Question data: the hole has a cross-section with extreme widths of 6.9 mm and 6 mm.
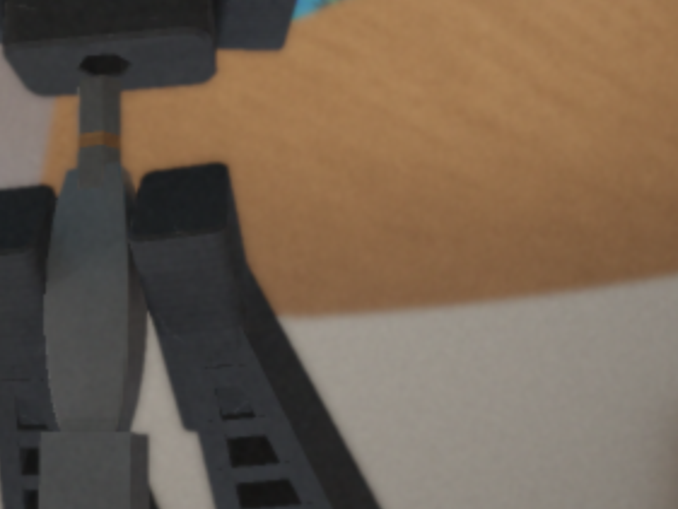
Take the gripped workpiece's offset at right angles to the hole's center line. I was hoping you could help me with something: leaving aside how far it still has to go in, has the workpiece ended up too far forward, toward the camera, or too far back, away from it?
forward
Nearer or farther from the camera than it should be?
nearer
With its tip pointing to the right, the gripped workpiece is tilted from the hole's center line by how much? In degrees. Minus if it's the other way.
0
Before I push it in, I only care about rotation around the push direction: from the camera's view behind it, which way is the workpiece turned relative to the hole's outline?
Counterclockwise
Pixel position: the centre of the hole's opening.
(104, 66)
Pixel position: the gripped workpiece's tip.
(99, 84)
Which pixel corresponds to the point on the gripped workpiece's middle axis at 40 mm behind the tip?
(95, 413)
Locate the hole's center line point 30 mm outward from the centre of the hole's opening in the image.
(102, 299)
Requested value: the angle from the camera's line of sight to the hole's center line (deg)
64°
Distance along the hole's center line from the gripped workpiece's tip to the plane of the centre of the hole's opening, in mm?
3.5 mm
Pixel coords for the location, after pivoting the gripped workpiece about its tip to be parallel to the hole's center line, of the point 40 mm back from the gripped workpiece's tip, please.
(95, 413)
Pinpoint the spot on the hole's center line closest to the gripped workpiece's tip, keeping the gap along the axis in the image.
(104, 91)
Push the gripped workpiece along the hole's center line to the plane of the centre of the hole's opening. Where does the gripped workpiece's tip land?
(100, 59)
